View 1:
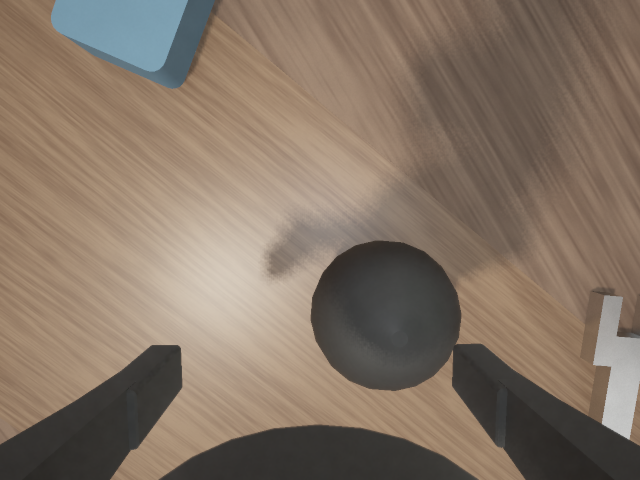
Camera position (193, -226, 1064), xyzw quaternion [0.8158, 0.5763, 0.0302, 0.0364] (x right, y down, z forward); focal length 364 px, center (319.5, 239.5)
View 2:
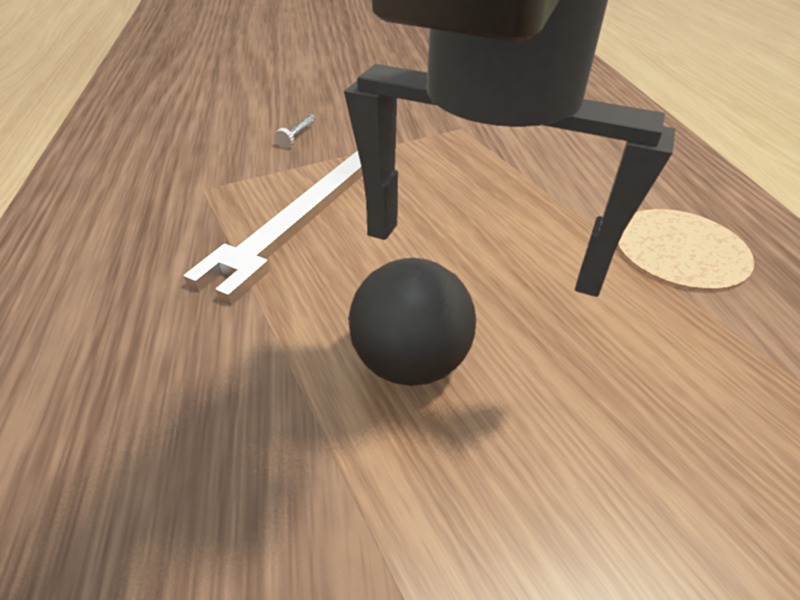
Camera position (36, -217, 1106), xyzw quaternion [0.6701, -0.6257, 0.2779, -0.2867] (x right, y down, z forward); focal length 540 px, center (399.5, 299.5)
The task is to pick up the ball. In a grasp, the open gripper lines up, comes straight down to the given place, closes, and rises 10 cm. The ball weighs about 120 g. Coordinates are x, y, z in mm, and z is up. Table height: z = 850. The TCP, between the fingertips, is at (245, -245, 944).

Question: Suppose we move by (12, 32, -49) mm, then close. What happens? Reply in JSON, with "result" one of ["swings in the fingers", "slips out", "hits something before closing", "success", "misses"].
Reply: {"result": "success"}

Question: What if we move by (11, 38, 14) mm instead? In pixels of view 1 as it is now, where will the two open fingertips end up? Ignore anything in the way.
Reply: (295, 380) and (598, 378)

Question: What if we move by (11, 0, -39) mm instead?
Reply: (223, 351) and (427, 351)

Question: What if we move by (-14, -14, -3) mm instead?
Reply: (132, 341) and (399, 340)

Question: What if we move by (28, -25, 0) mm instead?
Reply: (146, 461) and (409, 459)
